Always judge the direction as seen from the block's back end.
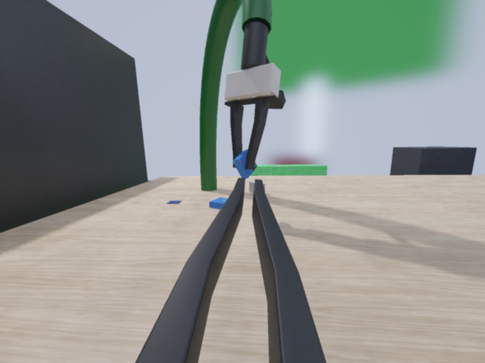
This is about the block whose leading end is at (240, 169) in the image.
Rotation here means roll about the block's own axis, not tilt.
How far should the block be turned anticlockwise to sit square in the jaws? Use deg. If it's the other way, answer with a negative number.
15
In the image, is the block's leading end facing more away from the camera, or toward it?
toward
